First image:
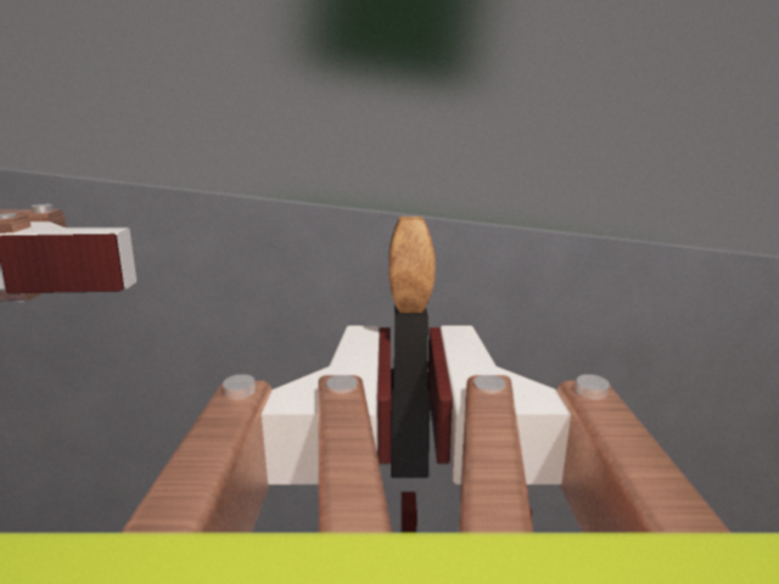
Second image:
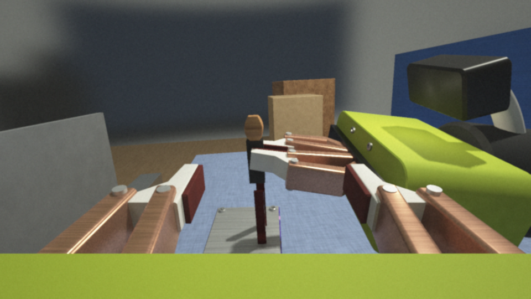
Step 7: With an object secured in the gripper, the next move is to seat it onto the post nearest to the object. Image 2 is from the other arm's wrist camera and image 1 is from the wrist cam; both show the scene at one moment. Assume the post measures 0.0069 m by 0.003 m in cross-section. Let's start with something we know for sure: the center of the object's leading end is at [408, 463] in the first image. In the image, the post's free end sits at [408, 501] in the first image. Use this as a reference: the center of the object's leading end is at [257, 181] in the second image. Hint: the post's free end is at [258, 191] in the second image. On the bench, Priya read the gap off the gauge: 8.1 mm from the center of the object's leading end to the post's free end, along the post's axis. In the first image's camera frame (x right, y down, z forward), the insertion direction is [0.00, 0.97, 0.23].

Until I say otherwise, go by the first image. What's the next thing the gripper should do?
It's lined up and straight, so guide it straight on.
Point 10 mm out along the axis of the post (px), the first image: [409, 455]
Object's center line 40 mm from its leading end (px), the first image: [410, 263]
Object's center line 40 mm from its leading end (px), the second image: [253, 127]
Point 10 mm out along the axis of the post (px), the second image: [257, 178]
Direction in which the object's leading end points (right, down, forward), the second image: [0.05, 0.93, 0.36]
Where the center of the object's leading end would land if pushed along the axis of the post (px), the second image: [258, 191]
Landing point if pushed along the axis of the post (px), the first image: [408, 501]
